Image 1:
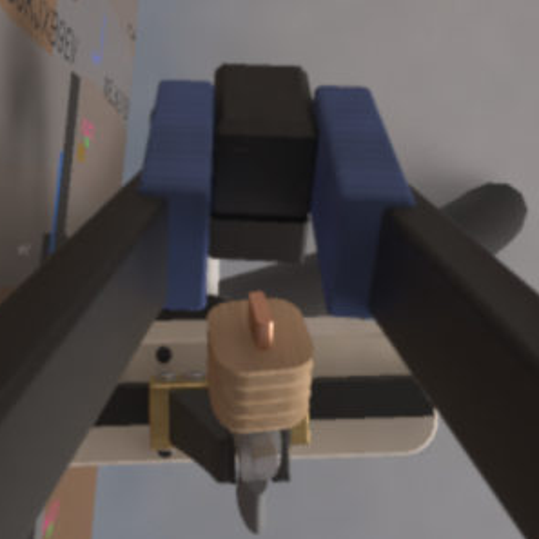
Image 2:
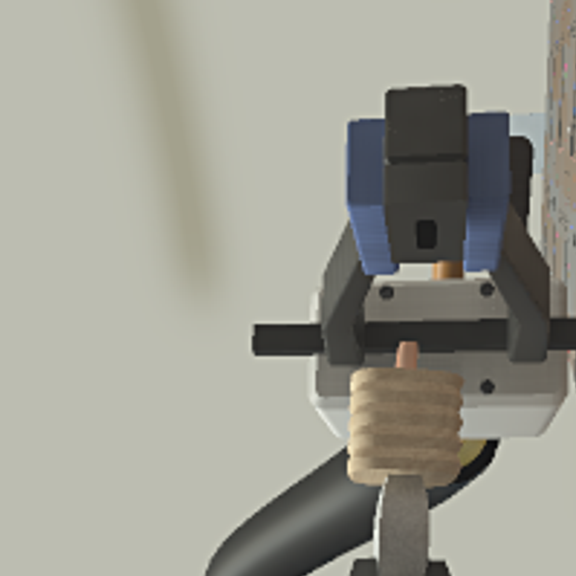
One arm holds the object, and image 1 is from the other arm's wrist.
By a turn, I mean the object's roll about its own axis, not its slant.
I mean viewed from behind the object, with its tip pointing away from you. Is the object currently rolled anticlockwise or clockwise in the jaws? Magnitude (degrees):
4 deg clockwise

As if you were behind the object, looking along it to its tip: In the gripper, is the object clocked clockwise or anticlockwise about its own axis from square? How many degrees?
4 deg clockwise

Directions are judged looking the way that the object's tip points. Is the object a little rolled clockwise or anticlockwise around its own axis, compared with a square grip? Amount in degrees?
4 deg clockwise
